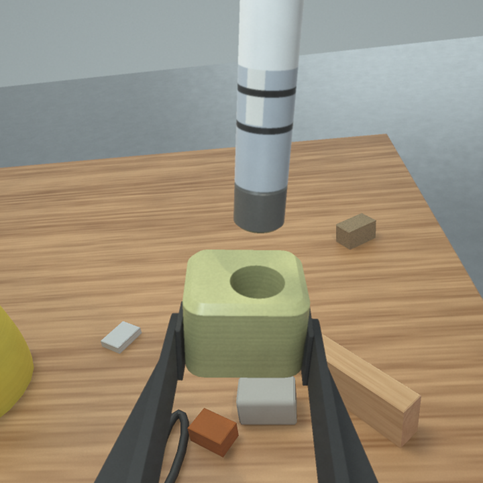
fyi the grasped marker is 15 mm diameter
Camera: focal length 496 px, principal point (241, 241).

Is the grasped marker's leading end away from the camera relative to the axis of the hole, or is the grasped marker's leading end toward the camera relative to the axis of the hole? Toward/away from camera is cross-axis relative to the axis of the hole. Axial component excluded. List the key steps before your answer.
Leading end at (258, 222), hole at (257, 281)
Gap along the axis ≈ 19.1 mm
Pushed straight in, it lands at (256, 275)
Its miss has a component of 6.2 px away from the camera
Scale that way ≈ 1.9 px/mm
Offset = 6.2 / 1.9 = 3.3 mm
Final answer: away
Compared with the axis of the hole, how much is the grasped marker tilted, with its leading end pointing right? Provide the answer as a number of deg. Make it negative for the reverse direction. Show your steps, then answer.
Leading end at (258, 222)
50 mm back along its center line: (269, 41)
If it were straight, that would be at (268, 42)
The difference has a component of 1.5 px right
At about 4.13 px/mm, that's 1.5 / 4.13 = 0.4 mm
Its back end leans asin(0.4 / 50) = 0° that way
Final answer: 0
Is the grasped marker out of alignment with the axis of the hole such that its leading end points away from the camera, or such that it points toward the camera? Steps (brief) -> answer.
If it were straight, the grasped marker would be seen about 60° from end-on
It's seen about 62° from end-on
Its back end leans 62 - 60 = 2° away from the camera, so its leading end points toward the camera
Final answer: toward
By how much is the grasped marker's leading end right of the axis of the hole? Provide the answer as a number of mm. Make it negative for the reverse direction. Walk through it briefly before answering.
Leading end at (258, 222), hole at (257, 281)
Gap along the axis ≈ 19.1 mm
Pushed straight in, it lands at (256, 275)
Its miss has a component of 1.7 px left
Scale that way ≈ 3.2 px/mm
Offset = 1.7 / 3.2 = 0.5 mm
Final answer: -0.5
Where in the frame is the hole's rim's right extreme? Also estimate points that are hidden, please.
(285, 282)
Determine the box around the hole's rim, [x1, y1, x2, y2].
[229, 265, 285, 298]
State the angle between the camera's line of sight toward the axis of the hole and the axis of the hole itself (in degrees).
53°
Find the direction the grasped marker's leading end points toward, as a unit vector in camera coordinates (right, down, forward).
[-0.04, 0.86, 0.51]
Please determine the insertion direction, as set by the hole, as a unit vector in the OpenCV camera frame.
[-0.03, 0.85, 0.53]
